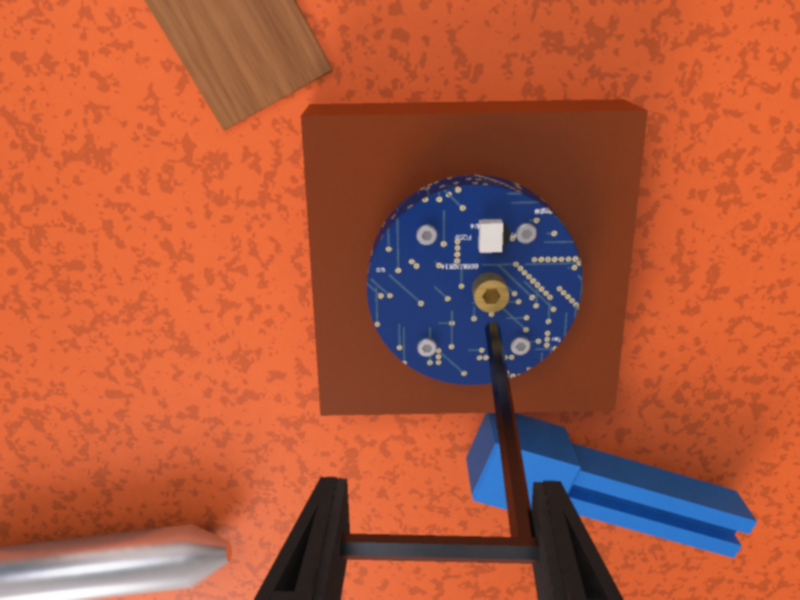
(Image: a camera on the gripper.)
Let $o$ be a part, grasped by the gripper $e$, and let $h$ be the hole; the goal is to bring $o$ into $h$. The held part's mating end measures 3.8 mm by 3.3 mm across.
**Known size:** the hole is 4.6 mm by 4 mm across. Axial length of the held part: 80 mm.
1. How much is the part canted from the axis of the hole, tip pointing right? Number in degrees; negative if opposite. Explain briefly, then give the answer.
Tip at (492, 327)
50 mm back along its center line: (509, 443)
If it were straight, that would be at (525, 442)
The difference has a component of 15.6 px left
At about 5.49 px/mm, that's 15.6 / 5.49 = 2.8 mm
Its back end leans asin(2.8 / 50) = 3° that way, so its tip points right
Final answer: 3
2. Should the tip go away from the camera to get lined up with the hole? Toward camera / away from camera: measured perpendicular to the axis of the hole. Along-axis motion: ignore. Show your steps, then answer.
Tip at (492, 327), hole at (491, 296)
Gap along the axis ≈ 1.8 mm
Pushed straight in, it lands at (491, 324)
Its miss has a component of 26.7 px away from the camera
Scale that way ≈ 3.71 px/mm
Offset = 26.7 / 3.71 = 7.2 mm
Final answer: no
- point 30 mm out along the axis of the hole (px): (509, 352)
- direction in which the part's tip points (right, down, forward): [0.05, -0.38, 0.92]
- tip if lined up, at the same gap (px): (492, 299)
